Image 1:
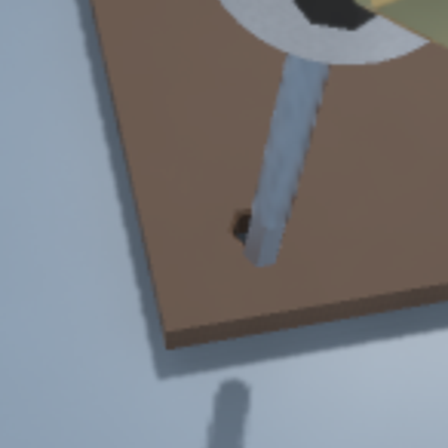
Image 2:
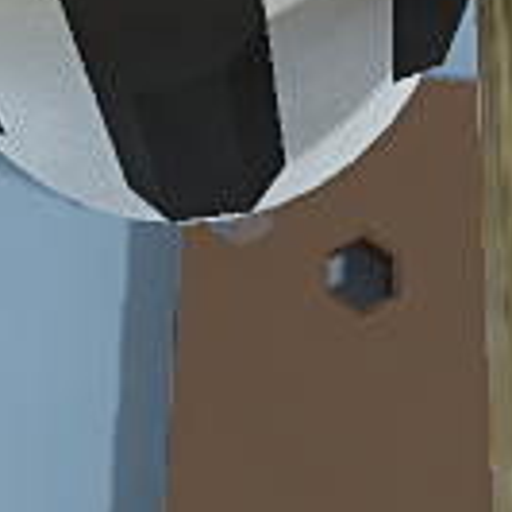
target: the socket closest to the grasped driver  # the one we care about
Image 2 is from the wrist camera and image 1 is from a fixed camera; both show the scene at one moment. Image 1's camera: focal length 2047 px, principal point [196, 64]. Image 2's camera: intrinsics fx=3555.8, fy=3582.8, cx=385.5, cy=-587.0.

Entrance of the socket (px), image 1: [252, 227]
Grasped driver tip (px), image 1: [261, 251]
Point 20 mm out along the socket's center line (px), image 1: [261, 122]
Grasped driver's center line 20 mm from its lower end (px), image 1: [282, 164]
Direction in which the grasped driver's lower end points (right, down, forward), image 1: [-0.07, 0.48, 0.88]
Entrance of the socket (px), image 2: [362, 271]
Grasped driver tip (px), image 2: [241, 212]
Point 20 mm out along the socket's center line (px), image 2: [405, 202]
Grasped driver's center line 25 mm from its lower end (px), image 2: [222, 122]
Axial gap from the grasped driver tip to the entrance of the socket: 8 mm
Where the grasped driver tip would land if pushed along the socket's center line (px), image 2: [229, 241]
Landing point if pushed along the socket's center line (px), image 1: [257, 292]

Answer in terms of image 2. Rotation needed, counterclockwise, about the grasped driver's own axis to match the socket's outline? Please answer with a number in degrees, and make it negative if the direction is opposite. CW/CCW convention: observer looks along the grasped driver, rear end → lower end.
-2

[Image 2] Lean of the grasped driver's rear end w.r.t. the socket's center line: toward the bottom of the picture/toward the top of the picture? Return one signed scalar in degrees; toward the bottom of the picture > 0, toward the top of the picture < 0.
1

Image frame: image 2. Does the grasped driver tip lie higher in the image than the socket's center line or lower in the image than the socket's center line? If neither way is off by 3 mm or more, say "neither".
neither

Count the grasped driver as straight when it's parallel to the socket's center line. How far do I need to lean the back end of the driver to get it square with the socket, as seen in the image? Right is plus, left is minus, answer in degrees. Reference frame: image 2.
7°

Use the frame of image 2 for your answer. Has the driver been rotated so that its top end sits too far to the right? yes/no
no

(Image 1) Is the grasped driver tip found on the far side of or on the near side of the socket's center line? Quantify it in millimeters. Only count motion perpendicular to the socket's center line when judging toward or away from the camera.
8 mm to the near side

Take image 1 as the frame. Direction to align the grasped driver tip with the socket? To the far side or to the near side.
Far side
